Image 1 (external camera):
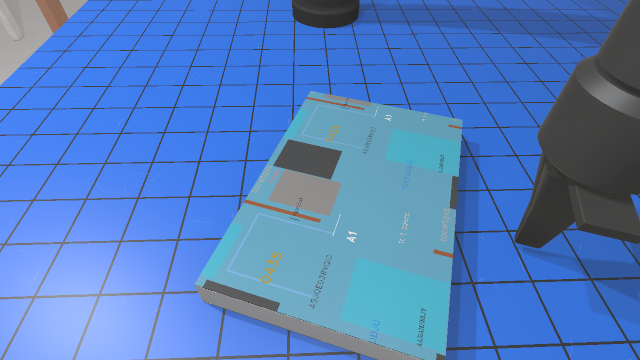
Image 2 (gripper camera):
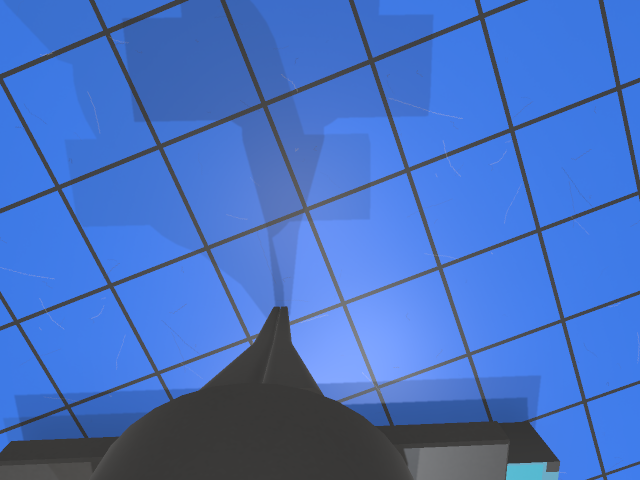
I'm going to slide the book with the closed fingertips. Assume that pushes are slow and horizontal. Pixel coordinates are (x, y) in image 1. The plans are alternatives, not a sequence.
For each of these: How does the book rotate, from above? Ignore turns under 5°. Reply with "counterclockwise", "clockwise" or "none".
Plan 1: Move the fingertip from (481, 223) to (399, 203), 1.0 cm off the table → none
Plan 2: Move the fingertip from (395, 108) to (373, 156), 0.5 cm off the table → none
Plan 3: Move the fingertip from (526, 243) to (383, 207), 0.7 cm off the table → none
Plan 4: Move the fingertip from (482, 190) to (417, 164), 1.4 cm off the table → counterclockwise
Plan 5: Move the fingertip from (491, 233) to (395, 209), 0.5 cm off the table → none
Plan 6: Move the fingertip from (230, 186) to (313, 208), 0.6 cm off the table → counterclockwise
